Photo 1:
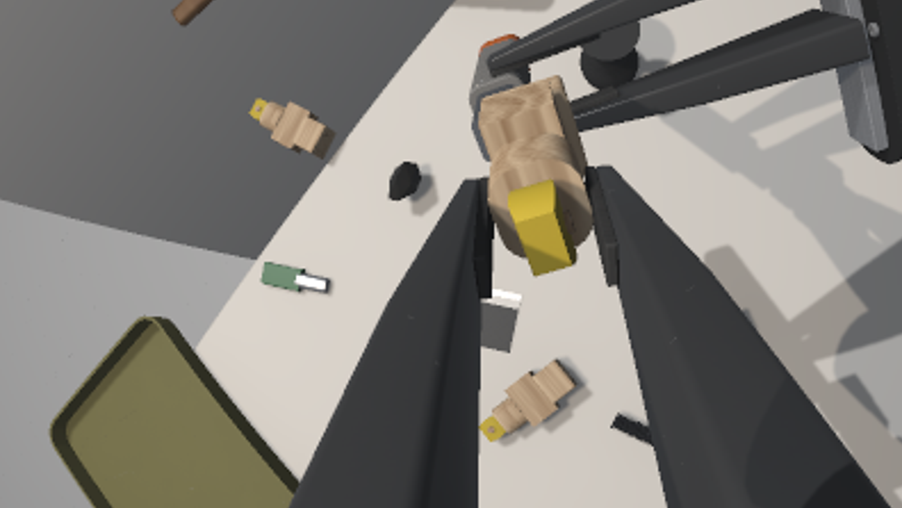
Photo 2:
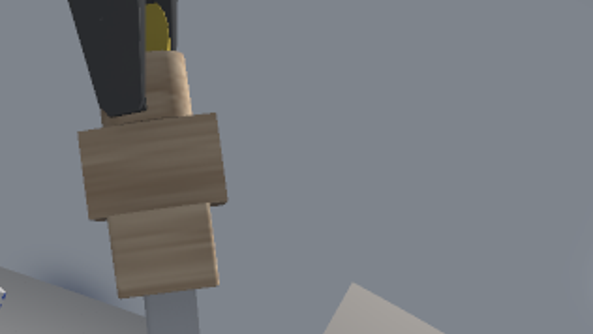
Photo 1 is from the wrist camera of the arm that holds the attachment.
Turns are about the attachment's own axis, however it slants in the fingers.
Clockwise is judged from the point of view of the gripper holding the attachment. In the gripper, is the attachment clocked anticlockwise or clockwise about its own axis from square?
anticlockwise

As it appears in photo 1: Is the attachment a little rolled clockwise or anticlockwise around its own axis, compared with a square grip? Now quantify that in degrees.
anticlockwise, 12°
